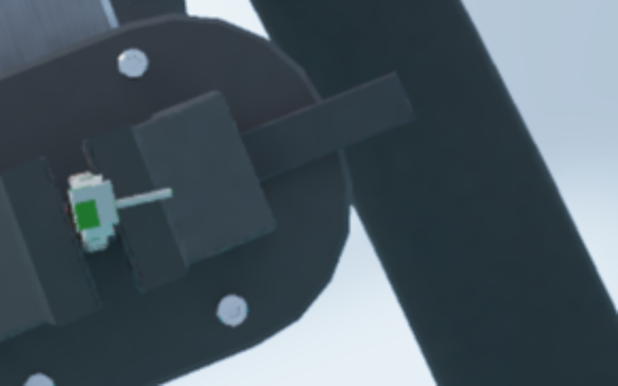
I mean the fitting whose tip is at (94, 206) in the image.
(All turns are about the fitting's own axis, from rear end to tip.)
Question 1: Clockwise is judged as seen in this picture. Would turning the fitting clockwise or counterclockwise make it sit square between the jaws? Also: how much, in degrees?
counterclockwise, 9 degrees
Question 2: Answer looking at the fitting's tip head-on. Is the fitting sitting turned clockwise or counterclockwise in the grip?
clockwise
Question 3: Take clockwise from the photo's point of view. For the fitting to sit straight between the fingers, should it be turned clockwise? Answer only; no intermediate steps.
no
